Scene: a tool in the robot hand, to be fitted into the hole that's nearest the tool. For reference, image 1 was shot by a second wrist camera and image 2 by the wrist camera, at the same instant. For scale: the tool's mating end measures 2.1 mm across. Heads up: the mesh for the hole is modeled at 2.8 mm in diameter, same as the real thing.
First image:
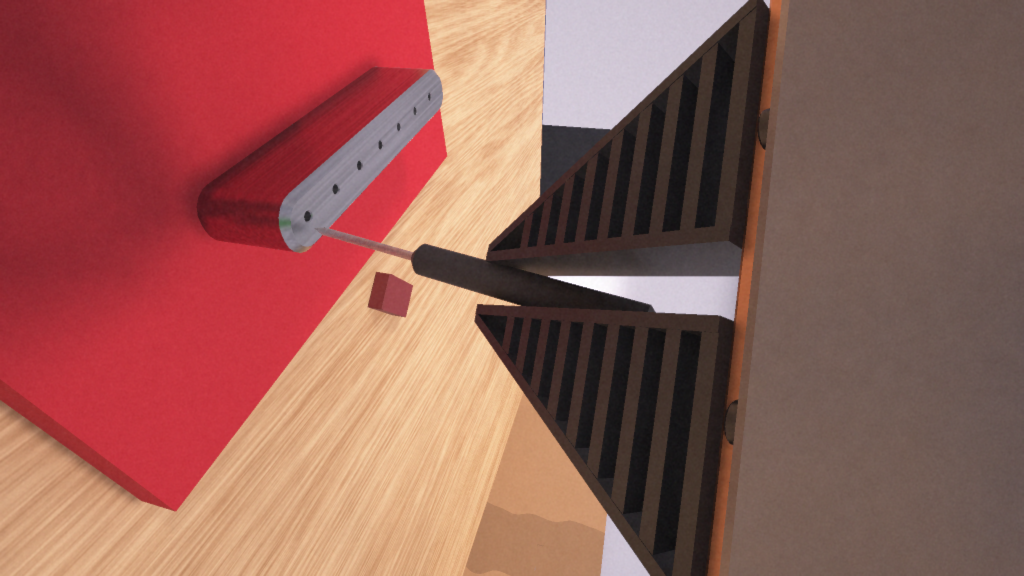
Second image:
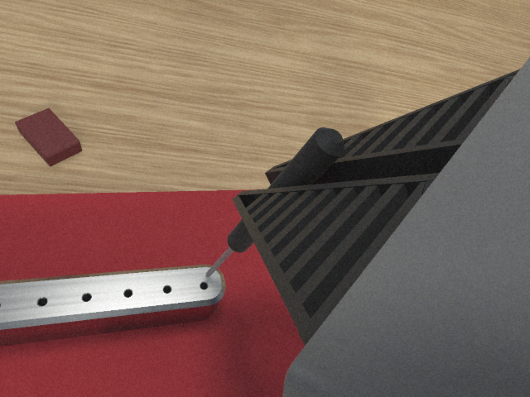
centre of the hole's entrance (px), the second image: (204, 285)
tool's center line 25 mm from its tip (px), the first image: (389, 249)
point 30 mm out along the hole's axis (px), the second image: (213, 257)
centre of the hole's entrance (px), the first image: (308, 216)
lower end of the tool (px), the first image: (314, 228)
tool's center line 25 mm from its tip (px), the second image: (227, 253)
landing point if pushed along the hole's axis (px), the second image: (205, 278)
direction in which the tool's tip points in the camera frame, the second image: [-0.43, 0.49, 0.76]
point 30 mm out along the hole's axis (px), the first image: (411, 229)
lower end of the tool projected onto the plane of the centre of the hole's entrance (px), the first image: (310, 228)
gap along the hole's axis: 1.4 mm

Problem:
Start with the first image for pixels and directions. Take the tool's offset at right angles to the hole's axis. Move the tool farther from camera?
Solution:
No

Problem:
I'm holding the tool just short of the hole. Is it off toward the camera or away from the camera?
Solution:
It's off away from the camera.

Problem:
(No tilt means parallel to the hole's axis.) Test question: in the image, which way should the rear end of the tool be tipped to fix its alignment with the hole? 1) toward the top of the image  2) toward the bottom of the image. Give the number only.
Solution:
1
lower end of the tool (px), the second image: (205, 276)

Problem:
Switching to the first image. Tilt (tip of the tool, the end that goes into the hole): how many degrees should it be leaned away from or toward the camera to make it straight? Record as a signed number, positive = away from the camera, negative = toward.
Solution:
-9°
